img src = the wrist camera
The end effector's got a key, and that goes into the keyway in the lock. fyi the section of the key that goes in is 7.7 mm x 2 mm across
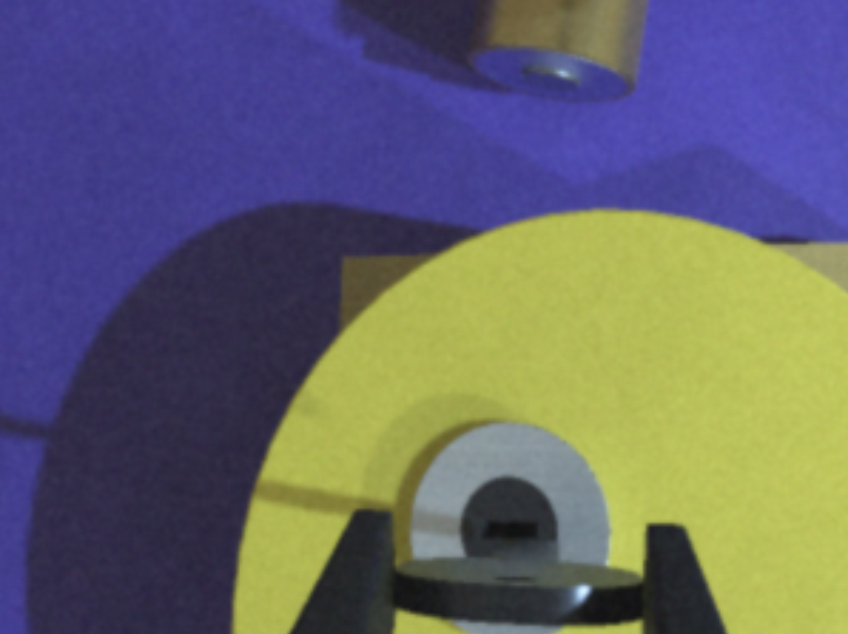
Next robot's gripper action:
Tilt the key's rear end 7° left, pivoting on its leading end. Roll it 2° counterclockwise, as seen from its rear end. Shift the key 4.0 mm left and 1.5 mm up in the image. Then slide it straight in.

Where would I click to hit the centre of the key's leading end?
(530, 547)

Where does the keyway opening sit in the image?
(508, 530)

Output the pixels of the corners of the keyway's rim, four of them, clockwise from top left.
(480, 520), (537, 521), (537, 539), (480, 538)

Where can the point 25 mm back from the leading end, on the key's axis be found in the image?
(524, 566)

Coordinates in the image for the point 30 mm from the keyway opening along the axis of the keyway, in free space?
(465, 552)

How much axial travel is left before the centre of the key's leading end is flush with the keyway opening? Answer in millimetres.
Hard to tell when looking along the axis: about 0 to 17 mm. A look from the side would help.

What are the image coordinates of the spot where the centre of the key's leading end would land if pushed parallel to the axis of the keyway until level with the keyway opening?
(537, 542)

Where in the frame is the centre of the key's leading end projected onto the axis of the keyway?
(499, 534)

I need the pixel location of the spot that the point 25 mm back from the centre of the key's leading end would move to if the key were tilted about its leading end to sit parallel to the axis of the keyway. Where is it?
(496, 569)
